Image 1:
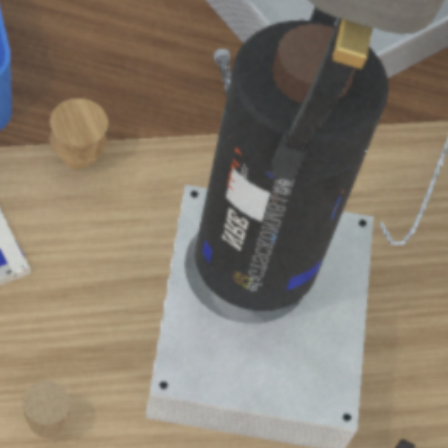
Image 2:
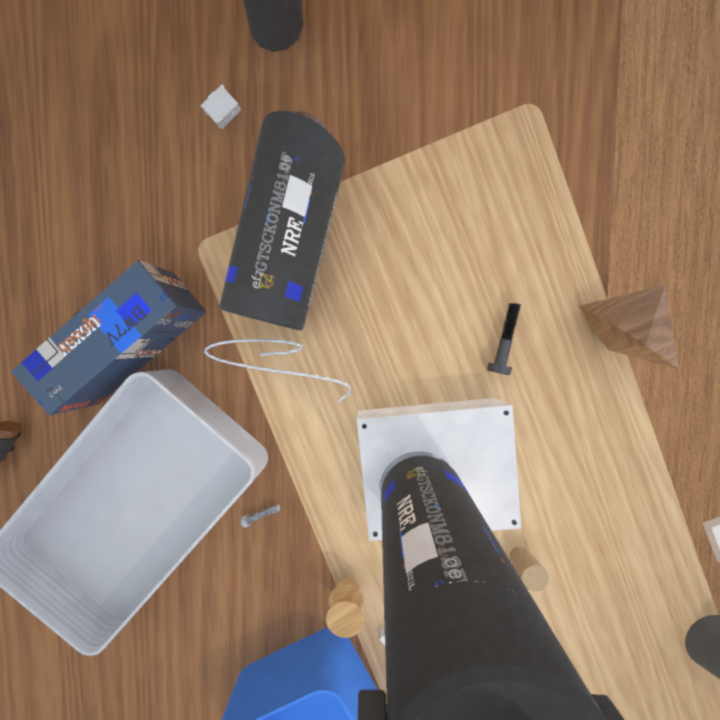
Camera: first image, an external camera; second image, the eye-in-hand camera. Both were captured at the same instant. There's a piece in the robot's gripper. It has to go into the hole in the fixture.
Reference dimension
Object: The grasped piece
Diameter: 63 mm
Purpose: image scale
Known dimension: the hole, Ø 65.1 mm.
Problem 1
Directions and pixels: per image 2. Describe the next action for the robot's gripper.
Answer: Tilt the piece's rear end 2° right, pivoting on its leading end. Move the piece 1.2 mm left and 2.7 mm farther from the camera. Then guide it straight in.

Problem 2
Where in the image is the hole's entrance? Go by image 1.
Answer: [247, 267]

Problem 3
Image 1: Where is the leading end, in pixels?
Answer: [256, 259]

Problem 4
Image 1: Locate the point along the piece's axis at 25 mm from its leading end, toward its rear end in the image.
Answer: [264, 231]

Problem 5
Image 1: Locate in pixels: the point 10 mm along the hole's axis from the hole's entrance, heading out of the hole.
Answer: [250, 257]

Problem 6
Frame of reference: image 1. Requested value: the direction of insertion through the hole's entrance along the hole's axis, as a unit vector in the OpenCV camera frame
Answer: [-0.05, 0.43, 0.90]

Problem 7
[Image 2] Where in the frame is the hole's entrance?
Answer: [418, 490]

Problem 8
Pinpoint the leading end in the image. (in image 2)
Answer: [421, 494]

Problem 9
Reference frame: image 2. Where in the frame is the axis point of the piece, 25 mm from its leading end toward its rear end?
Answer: [427, 514]

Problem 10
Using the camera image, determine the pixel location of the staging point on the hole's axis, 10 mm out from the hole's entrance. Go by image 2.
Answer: [421, 497]

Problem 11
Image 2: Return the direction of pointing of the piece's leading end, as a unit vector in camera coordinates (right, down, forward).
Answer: [0.05, -0.07, 1.00]

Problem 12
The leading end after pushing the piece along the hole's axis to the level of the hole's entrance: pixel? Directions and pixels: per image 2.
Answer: [419, 487]

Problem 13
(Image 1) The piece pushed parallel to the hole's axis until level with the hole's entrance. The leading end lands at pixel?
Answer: [252, 269]

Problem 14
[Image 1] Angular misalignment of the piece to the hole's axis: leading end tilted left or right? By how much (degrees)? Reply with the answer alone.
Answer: 1° right

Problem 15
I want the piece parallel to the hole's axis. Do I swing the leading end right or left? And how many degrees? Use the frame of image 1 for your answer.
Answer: 1° left

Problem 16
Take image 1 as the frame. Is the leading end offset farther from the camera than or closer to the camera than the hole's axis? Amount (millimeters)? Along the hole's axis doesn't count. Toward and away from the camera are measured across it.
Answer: 0.0 mm

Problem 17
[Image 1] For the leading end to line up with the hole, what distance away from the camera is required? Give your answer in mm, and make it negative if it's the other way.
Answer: 0.0

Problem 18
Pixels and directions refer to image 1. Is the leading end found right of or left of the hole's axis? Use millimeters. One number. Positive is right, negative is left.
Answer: +2.9

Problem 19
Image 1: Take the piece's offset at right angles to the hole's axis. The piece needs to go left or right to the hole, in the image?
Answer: Left
